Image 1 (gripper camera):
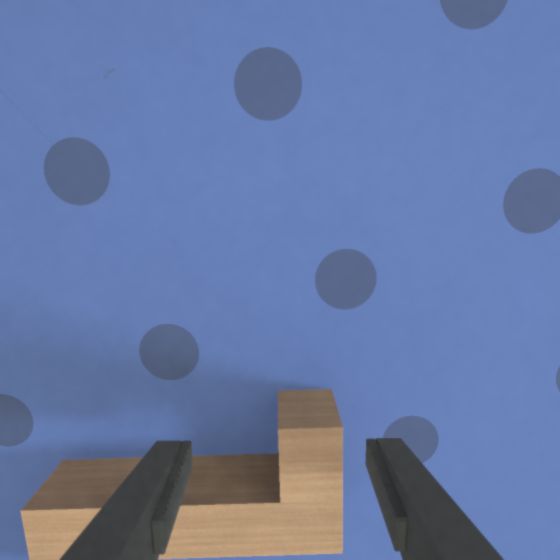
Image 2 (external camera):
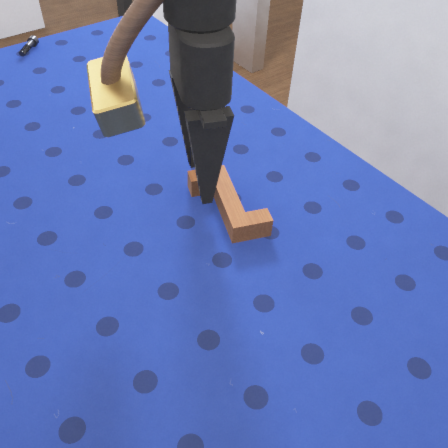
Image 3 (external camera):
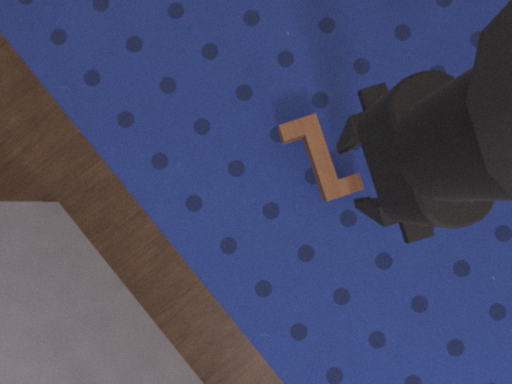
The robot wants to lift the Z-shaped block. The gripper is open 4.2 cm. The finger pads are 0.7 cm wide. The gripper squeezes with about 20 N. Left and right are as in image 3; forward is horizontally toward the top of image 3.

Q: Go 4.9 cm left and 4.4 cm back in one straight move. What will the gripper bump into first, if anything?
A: The Z-shaped block
